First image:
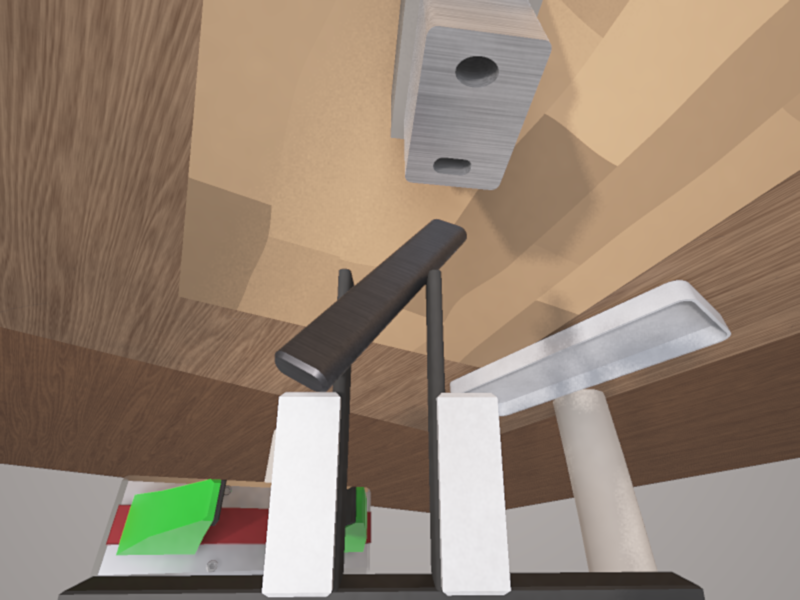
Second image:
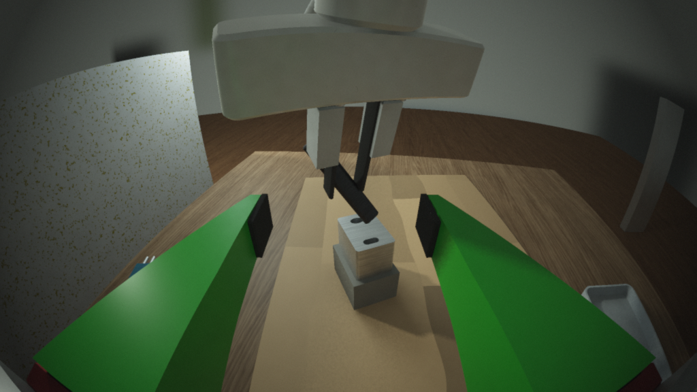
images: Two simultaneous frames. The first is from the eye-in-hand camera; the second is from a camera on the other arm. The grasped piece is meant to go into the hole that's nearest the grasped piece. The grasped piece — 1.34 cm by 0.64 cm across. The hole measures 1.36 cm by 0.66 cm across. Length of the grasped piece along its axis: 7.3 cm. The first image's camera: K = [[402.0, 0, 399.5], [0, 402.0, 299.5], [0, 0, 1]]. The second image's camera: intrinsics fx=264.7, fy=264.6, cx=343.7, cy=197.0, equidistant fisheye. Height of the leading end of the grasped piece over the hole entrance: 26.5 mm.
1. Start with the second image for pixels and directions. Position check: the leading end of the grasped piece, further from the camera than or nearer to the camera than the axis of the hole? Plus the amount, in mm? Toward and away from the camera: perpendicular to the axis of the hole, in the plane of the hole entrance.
Nearer, 6 mm

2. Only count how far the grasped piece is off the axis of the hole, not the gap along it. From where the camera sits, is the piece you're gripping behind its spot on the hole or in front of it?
In front

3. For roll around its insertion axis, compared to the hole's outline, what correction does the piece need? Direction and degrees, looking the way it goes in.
Clockwise 5.3°

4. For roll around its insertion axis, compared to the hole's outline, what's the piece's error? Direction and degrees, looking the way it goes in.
Counterclockwise 5.3°

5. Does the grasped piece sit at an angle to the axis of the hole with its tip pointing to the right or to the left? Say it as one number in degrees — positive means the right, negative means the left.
34.5
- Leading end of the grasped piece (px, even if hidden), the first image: (448, 230)
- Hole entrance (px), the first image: (452, 166)
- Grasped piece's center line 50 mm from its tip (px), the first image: (362, 312)
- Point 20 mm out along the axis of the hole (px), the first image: (457, 204)
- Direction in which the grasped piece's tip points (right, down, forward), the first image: [0.49, -0.50, 0.71]
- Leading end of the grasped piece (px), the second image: (372, 218)
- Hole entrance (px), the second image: (371, 241)
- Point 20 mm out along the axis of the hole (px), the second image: (371, 221)
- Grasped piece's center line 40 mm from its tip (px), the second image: (339, 178)
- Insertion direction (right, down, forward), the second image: [0.03, 0.87, 0.50]
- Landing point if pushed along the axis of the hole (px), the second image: (371, 245)
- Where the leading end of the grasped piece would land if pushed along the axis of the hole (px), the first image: (442, 178)

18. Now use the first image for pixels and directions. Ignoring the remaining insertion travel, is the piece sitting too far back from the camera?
Yes.

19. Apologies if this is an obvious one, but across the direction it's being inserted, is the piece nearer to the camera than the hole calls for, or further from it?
further

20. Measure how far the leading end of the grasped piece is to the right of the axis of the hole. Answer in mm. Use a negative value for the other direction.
-4

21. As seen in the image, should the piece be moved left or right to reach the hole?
Right
